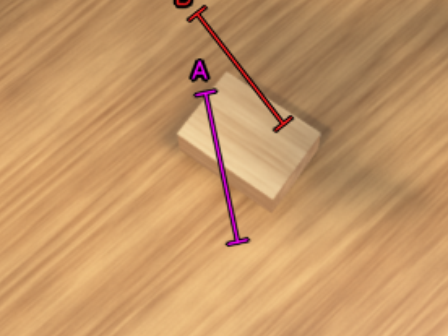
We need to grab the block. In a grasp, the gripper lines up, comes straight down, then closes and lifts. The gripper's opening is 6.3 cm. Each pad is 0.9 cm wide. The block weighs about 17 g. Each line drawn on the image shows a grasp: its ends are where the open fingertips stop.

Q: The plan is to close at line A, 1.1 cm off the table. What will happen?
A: It slips out as the fingers close.
